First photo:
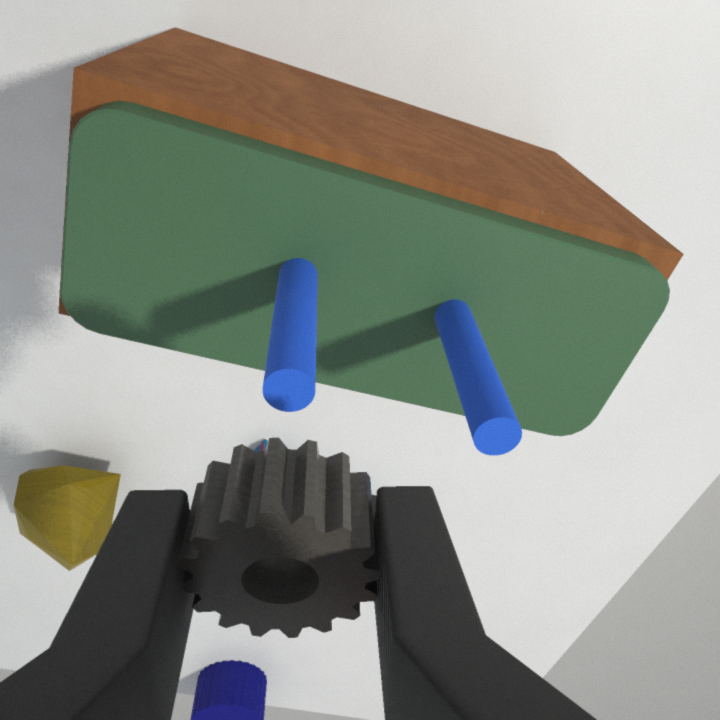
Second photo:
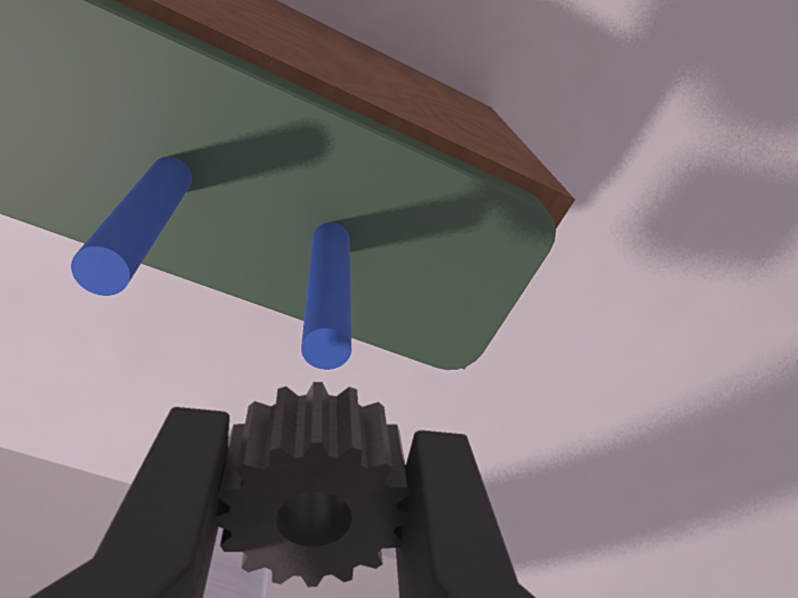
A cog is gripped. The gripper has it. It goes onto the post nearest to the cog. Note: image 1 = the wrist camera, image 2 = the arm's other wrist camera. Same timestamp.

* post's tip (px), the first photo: [288, 390]
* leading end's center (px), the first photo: [286, 504]
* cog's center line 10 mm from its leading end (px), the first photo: [281, 568]
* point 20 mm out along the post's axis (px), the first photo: [282, 472]
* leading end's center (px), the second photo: [315, 453]
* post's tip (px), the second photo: [326, 349]
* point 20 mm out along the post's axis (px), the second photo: [323, 427]
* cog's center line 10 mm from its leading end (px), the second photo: [314, 509]
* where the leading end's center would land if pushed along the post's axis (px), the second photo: [321, 347]
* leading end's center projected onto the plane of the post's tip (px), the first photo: [294, 392]
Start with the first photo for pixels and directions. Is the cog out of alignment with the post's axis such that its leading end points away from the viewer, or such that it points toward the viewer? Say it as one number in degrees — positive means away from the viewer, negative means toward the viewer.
-3
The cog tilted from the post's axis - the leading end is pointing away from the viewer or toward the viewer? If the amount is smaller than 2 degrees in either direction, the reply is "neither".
toward
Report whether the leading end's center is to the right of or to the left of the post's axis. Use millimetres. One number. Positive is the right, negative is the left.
1.0
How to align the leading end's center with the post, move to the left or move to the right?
left
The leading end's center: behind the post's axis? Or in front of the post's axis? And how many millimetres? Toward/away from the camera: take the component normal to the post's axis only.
behind, 0.3 mm
